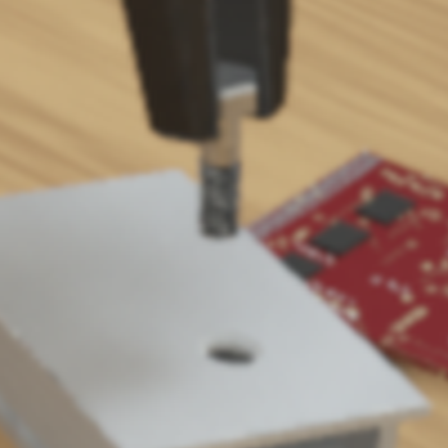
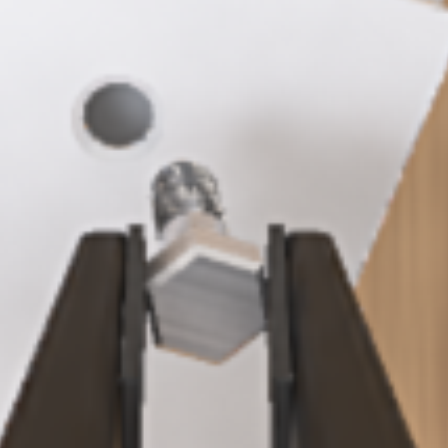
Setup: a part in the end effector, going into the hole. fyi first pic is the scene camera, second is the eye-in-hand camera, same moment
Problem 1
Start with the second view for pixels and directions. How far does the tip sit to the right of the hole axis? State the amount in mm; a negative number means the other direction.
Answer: 5.6

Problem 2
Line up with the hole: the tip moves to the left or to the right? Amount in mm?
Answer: 5.6 mm left

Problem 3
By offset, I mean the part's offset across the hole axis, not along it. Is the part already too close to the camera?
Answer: No

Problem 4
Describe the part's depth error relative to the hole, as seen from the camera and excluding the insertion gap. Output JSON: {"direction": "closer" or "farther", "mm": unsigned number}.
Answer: {"direction": "farther", "mm": 0.7}

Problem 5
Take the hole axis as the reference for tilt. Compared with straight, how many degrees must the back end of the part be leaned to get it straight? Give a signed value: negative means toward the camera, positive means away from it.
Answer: -5°

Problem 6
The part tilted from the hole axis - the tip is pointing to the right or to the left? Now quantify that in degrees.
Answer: 3° left

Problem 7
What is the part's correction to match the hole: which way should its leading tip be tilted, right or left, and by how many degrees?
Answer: Right, 3 degrees
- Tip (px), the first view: (218, 231)
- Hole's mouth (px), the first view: (231, 348)
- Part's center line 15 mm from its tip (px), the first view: (220, 133)
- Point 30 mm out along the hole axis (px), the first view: (256, 159)
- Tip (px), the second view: (183, 189)
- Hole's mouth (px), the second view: (118, 119)
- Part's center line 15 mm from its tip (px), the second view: (198, 262)
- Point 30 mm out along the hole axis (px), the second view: (117, 220)
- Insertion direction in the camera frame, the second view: [-0.04, -0.34, 0.94]
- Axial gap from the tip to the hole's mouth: 20.3 mm
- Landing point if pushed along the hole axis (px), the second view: (177, 124)
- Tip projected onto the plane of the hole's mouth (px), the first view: (202, 359)

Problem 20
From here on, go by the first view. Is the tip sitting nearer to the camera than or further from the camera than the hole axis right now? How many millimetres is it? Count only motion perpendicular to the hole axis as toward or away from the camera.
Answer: 4.3 mm nearer
